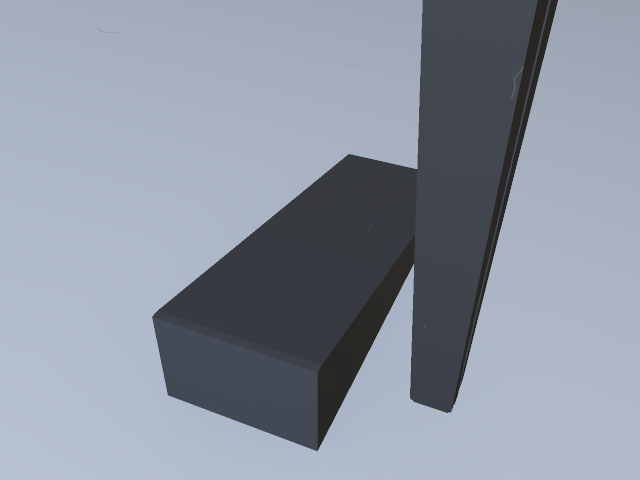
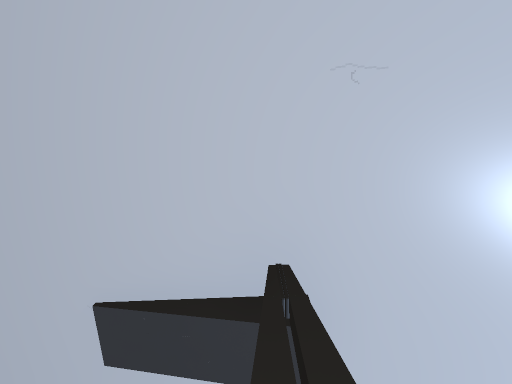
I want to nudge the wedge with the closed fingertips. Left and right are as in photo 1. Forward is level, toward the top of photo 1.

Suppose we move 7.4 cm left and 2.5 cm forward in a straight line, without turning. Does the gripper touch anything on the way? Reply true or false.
true
